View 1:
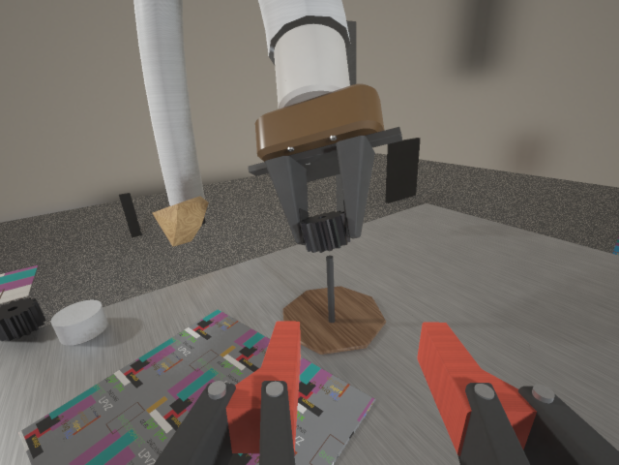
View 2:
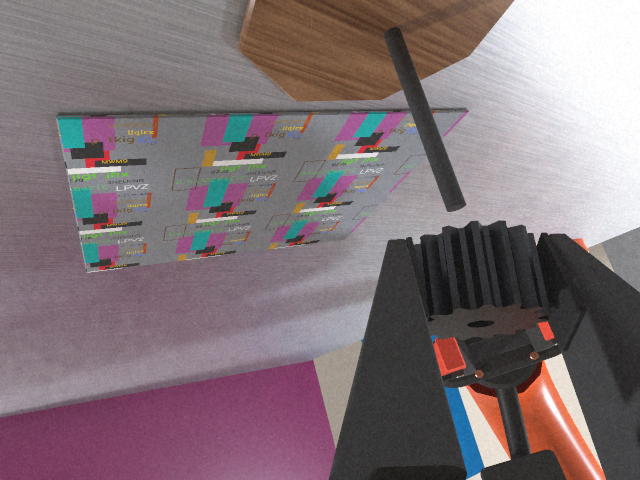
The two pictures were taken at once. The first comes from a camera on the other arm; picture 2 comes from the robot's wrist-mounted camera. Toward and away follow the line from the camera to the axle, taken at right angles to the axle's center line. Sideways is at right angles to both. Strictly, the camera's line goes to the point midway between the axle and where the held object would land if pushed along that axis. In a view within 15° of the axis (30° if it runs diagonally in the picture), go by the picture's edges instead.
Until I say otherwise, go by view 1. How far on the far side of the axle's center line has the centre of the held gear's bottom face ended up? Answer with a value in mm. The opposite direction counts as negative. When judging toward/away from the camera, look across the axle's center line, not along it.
-2.2
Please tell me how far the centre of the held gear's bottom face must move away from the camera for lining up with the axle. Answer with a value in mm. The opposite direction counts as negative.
2.2
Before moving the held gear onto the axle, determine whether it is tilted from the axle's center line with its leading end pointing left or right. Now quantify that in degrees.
11° right
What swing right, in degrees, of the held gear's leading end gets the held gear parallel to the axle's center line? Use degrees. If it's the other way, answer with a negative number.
-11
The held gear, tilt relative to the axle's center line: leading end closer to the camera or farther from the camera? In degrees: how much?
10° closer
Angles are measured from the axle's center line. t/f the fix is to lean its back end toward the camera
true
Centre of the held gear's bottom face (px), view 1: x=328, y=244
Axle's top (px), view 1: x=329, y=257
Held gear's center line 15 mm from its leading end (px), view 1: x=324, y=225
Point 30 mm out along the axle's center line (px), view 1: x=328, y=220
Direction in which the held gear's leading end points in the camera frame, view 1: [0.24, 0.95, 0.22]
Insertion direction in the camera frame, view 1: [0.06, 0.92, 0.39]
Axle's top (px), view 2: x=456, y=207
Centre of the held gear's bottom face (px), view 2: x=468, y=248
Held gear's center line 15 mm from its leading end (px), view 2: x=476, y=300
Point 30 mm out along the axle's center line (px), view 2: x=494, y=310
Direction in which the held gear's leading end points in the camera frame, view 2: [-0.03, -0.91, 0.40]
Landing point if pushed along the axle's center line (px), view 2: x=454, y=210
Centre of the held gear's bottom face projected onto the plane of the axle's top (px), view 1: x=329, y=258
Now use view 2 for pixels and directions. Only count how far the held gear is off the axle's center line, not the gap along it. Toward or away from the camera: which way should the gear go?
Toward the camera
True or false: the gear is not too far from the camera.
False
